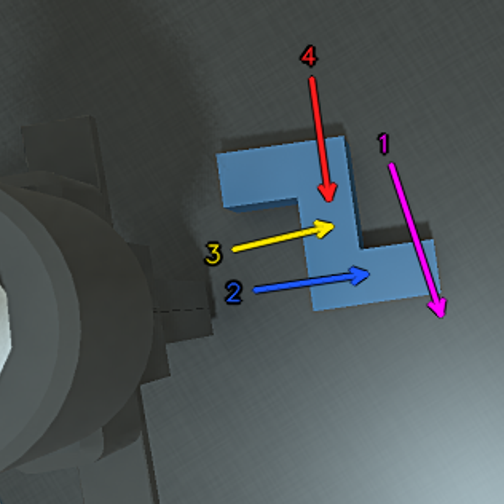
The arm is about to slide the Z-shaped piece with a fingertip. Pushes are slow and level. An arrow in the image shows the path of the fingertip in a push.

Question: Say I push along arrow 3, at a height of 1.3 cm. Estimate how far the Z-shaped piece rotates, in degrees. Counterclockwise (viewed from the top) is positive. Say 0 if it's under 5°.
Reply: 0
